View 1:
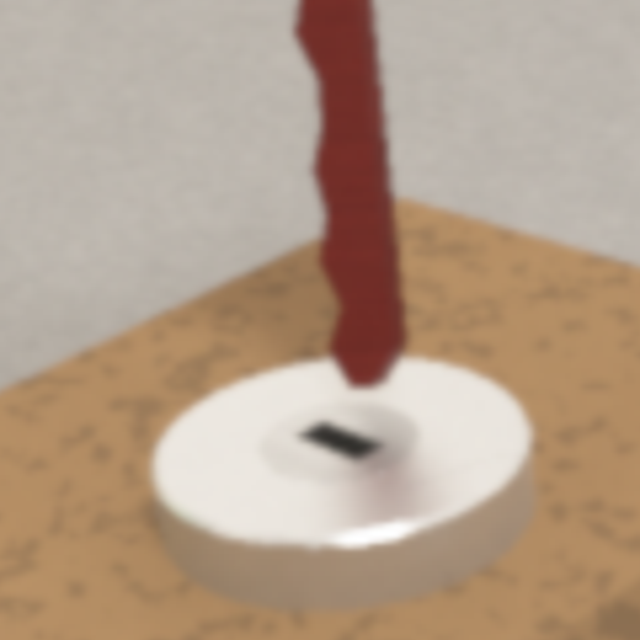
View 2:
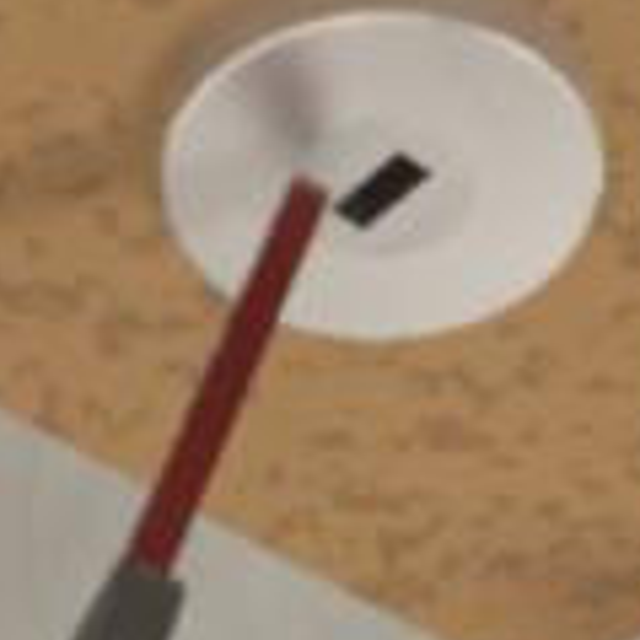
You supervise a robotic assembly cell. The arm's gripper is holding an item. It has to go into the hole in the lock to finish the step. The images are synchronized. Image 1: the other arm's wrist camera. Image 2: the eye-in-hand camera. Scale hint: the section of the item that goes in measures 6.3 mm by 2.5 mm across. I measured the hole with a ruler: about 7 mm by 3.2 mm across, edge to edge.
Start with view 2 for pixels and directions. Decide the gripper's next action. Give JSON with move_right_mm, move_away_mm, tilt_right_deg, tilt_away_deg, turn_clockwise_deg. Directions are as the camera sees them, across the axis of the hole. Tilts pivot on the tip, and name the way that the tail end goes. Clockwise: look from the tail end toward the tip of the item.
{"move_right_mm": 4.7, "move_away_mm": 2.2, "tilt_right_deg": 17, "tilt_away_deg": -1, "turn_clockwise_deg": 20}
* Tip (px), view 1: (368, 386)
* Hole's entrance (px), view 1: (339, 441)
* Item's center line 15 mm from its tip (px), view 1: (348, 192)
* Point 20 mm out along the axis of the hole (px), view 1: (309, 197)
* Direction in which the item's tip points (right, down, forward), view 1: [0.11, 0.98, 0.16]
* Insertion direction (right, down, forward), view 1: [0.11, 0.89, 0.45]
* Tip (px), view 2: (307, 190)
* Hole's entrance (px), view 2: (381, 191)
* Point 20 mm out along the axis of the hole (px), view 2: (388, 421)
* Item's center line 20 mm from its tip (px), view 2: (207, 419)
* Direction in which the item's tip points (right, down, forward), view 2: [0.31, -0.72, 0.62]
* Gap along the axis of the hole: 2.1 mm
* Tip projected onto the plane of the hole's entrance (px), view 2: (307, 168)
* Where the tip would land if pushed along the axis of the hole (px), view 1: (371, 410)

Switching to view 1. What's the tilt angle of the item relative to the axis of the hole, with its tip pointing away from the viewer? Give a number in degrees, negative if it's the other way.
-17.1

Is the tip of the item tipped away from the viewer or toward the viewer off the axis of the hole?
Toward
